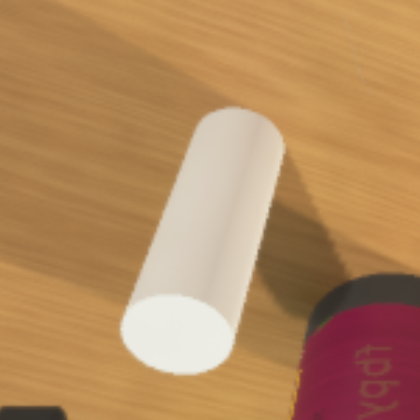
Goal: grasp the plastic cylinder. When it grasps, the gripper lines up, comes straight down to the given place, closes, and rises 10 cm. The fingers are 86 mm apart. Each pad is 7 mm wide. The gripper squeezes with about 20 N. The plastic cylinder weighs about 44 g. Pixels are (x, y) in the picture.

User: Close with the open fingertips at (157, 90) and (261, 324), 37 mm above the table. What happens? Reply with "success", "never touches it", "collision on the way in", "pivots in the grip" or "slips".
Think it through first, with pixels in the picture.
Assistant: Way in: clear.
The fingers overlap it by 45 mm from their tips.
Width at the pads: 26 mm
Once gripped, the pads press on it head-on.
Weight: about 44 g
Center of mass: (211, 230), 0 mm horizontally from the middle of where it's gripped
The pads can hold that.
Answer: success
